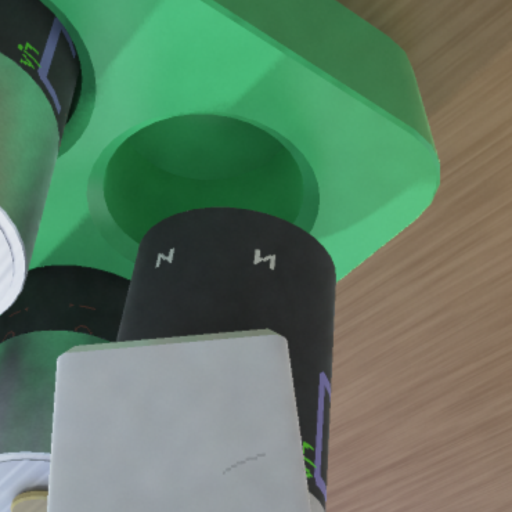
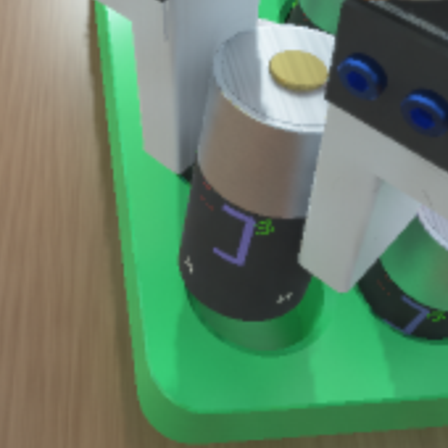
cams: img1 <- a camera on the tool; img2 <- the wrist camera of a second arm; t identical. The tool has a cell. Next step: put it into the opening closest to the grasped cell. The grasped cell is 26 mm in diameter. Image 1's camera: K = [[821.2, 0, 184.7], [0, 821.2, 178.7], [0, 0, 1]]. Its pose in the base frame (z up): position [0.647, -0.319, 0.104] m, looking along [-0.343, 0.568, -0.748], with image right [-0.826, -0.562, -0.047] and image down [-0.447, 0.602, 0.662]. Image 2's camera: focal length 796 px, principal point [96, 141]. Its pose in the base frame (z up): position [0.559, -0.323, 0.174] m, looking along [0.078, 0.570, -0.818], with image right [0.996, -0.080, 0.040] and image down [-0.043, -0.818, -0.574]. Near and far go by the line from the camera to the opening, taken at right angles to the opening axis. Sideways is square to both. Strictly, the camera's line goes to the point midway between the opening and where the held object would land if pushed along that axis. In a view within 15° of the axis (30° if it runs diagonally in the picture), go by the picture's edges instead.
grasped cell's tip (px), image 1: [235, 267]
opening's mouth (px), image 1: [202, 204]
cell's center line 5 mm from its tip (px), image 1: [231, 300]
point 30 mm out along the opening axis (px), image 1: [193, 391]
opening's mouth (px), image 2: [259, 282]
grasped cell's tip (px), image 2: [242, 266]
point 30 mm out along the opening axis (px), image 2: [294, 210]
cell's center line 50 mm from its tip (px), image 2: [297, 73]
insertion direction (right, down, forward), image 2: [-0.04, 0.57, 0.82]
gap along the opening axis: 9.0 mm
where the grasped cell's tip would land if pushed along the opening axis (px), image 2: [234, 285]
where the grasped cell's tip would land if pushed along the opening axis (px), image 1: [235, 219]

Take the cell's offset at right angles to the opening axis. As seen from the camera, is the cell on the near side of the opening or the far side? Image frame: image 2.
near

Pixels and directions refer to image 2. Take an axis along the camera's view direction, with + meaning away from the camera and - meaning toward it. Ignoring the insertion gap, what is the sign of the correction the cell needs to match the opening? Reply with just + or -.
+

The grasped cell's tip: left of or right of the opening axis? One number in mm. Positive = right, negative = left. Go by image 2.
-4.4

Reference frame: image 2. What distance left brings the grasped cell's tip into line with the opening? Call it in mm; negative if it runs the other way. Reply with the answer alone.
-4.4

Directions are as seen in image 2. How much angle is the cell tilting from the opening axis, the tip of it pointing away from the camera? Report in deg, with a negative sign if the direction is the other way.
-9

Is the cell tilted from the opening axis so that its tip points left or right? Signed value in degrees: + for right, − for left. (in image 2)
5

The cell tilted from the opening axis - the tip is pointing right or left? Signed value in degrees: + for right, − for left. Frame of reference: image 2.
5

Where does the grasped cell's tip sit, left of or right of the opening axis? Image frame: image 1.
right

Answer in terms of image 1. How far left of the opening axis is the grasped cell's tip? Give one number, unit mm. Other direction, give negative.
-4.6
